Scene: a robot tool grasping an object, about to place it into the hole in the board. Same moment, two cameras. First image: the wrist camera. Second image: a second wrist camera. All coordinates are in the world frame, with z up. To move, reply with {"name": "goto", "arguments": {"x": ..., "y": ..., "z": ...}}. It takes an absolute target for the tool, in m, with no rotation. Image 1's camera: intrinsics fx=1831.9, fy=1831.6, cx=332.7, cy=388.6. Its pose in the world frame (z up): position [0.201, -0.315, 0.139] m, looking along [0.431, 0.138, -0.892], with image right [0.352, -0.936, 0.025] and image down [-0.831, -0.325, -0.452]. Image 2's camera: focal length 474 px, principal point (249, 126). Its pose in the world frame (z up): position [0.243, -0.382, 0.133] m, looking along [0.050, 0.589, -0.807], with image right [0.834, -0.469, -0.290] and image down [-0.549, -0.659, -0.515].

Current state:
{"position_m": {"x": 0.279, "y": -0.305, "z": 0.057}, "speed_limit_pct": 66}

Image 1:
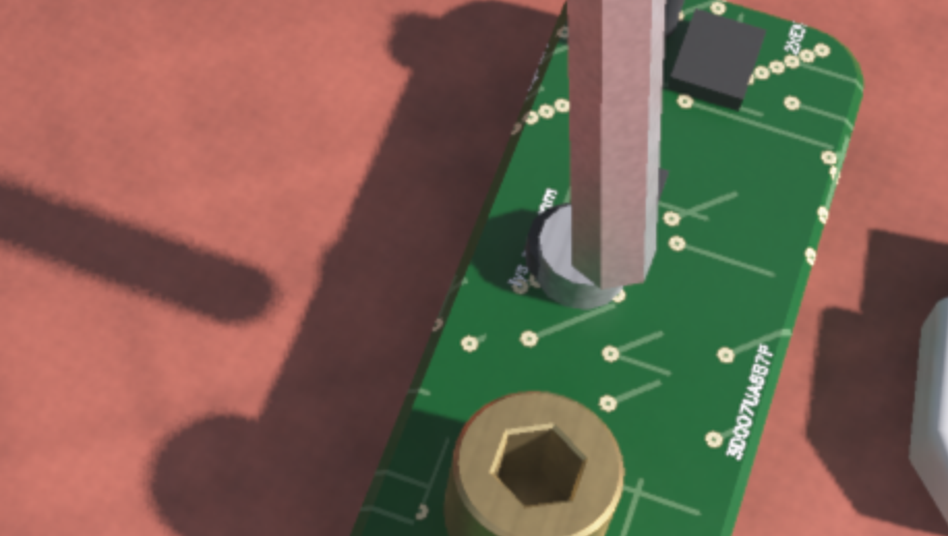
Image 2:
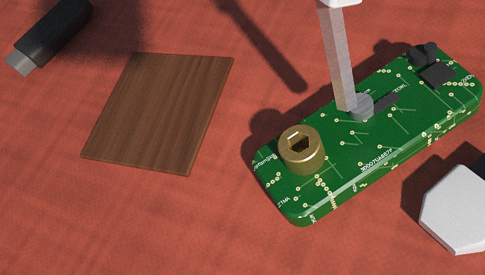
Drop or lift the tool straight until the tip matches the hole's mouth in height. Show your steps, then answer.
Now at {"x": 0.279, "y": -0.305, "z": 0.057}
Move by {"x": 0.000, "y": 0.000, "z": -0.002}
x: 0.279 + 0.000 = 0.279
y: -0.305 + 0.000 = -0.305
z: 0.057 - 0.002 = 0.055
Answer: {"name": "goto", "arguments": {"x": 0.279, "y": -0.305, "z": 0.055}}
